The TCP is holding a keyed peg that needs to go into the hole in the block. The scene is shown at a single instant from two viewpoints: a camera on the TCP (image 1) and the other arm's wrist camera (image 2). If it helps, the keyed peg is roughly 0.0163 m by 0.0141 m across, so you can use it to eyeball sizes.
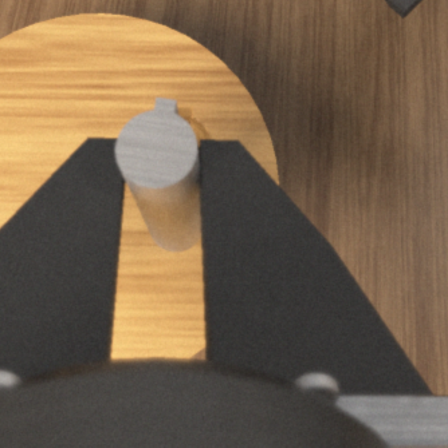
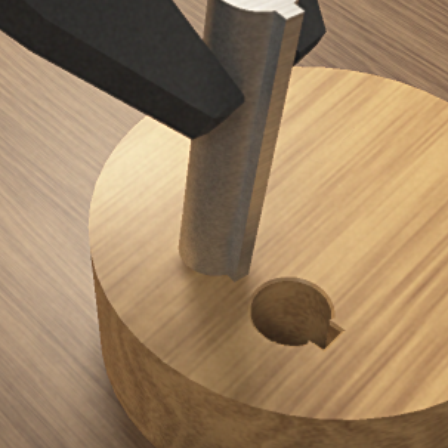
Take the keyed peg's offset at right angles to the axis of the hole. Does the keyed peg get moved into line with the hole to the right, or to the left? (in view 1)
right
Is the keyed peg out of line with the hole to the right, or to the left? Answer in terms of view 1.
left
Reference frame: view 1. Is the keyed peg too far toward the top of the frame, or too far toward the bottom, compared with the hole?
Too far toward the bottom
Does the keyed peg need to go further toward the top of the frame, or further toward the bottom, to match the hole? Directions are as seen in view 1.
Further toward the top
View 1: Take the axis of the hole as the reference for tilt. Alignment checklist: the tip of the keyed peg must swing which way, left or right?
left
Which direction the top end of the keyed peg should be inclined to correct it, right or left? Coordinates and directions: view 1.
It should be inclined to the right.
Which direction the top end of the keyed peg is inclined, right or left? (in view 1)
It is inclined to the left.
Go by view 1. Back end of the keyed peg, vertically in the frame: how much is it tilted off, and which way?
1.7°, up
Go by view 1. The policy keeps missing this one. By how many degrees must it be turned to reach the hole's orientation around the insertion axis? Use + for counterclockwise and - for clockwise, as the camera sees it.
9.8°
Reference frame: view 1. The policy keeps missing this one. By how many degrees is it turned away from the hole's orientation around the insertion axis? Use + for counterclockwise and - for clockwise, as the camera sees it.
-9.8°
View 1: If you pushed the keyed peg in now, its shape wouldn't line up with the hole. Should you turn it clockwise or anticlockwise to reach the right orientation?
Turn it anticlockwise.
